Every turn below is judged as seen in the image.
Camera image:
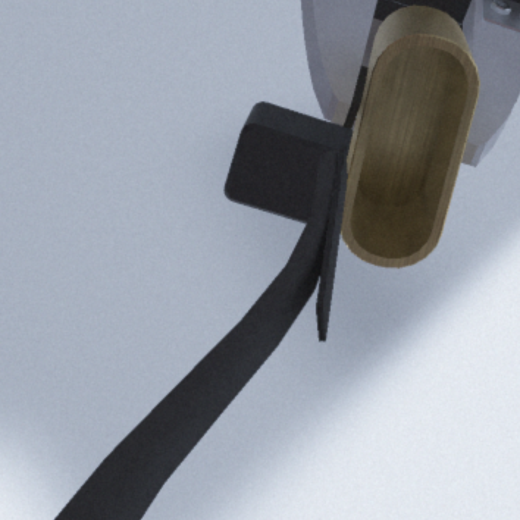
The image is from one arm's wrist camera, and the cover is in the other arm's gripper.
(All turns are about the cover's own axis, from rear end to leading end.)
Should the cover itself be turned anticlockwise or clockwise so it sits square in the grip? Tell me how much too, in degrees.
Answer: 6° clockwise

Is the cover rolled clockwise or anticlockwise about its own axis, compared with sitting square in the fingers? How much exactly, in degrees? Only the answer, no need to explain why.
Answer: 6° anticlockwise
